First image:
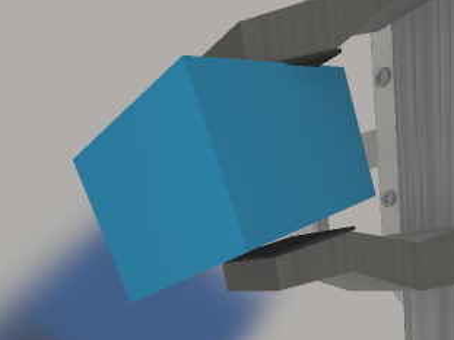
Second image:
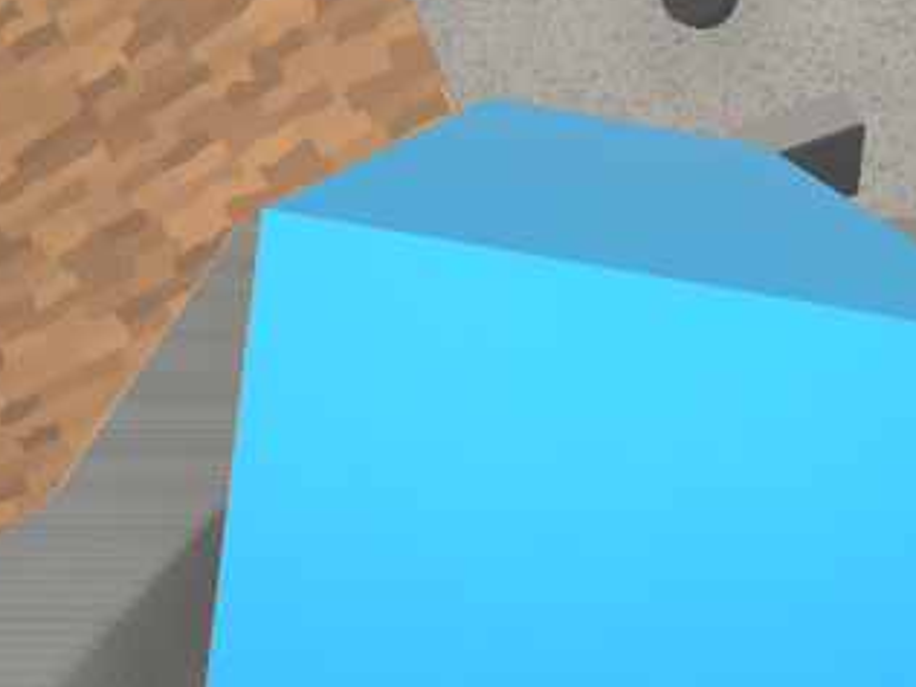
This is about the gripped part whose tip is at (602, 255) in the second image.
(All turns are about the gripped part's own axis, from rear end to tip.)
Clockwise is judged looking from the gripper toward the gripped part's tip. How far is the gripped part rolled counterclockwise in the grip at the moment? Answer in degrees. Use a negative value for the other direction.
-10
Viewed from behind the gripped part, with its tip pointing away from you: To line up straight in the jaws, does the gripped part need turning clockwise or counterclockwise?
Counterclockwise
